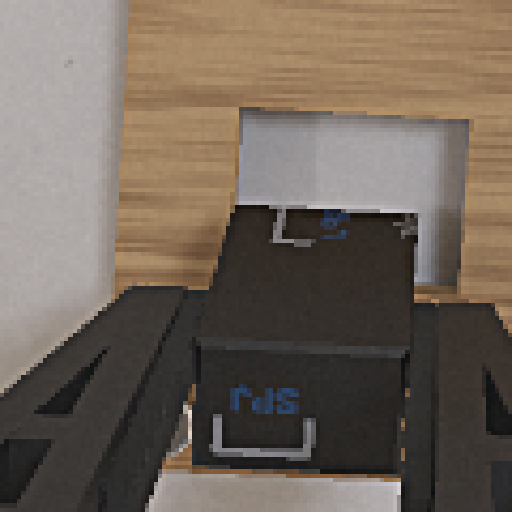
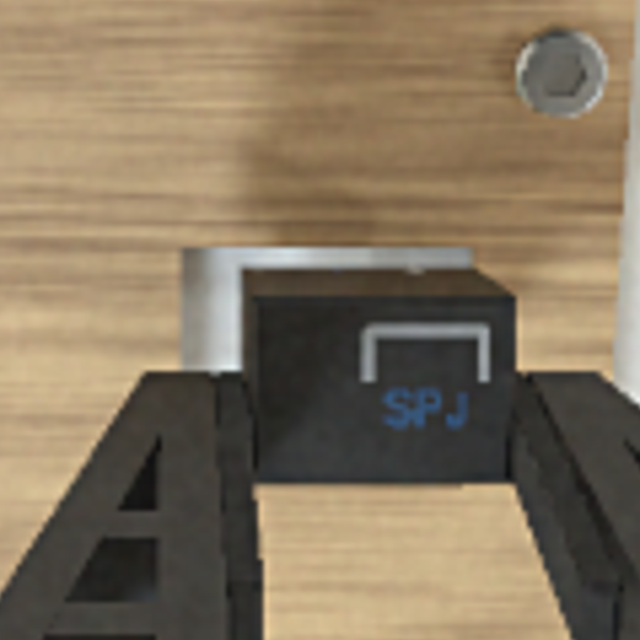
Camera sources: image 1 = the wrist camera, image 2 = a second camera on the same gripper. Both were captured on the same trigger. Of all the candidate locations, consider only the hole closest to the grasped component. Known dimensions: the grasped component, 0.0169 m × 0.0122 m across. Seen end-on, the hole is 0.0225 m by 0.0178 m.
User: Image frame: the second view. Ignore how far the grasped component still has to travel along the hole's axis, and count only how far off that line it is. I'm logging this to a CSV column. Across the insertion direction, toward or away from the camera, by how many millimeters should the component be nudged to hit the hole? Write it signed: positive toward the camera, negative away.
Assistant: -3
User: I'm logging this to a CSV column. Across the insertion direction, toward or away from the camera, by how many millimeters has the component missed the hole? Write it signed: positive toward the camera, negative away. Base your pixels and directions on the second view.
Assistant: 3
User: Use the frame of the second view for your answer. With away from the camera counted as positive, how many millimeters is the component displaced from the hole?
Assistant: -3 mm
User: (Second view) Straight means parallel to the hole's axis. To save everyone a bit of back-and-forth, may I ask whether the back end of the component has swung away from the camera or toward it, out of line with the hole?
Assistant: Toward
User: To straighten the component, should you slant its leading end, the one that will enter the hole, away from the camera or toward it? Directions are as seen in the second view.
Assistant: toward
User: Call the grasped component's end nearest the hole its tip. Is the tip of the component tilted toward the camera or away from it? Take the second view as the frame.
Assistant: away
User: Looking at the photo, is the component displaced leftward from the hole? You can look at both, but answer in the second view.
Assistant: No
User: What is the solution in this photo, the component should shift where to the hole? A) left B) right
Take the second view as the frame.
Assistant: A
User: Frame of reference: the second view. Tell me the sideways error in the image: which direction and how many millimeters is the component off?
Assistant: Right, 2 mm
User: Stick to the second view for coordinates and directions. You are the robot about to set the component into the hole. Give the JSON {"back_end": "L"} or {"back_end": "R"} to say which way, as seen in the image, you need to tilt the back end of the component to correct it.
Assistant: {"back_end": "L"}
